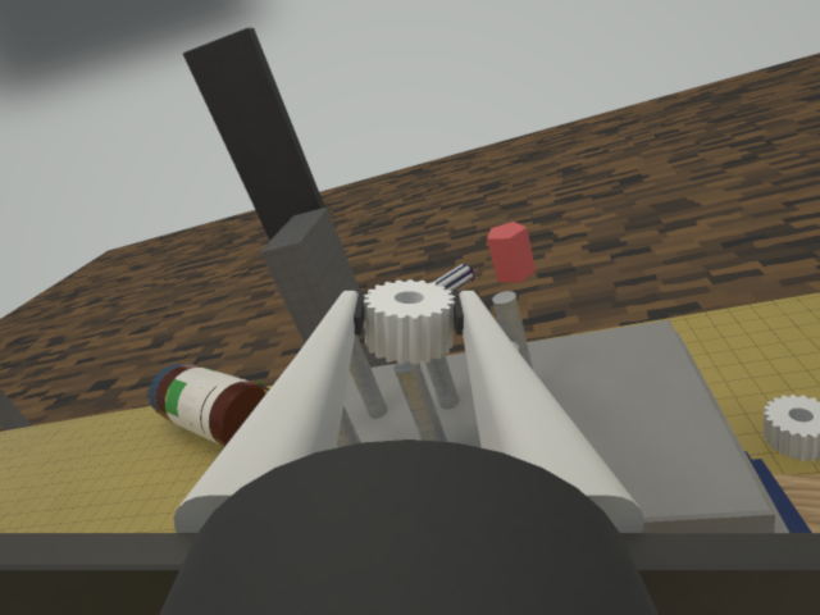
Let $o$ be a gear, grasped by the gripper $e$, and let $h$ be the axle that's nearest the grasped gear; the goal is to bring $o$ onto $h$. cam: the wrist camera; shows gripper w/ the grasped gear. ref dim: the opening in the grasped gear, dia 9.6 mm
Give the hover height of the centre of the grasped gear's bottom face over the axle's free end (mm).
7.4 mm

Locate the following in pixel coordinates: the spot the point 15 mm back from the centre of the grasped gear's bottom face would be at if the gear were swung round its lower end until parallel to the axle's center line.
(395, 303)

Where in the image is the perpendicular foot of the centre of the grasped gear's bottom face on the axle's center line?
(399, 347)

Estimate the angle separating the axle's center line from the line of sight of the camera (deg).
57°

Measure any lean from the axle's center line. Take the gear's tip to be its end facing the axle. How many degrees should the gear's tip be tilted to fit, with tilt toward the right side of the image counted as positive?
17°

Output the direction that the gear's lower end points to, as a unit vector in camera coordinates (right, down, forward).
[0.00, 0.90, 0.43]

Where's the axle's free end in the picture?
(406, 365)

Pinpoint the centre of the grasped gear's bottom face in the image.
(409, 341)

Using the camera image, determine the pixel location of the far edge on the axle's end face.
(403, 358)

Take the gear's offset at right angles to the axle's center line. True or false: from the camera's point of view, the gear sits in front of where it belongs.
False

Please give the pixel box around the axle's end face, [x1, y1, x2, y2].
[393, 357, 418, 373]

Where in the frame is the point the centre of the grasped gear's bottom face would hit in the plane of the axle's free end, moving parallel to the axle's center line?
(415, 359)
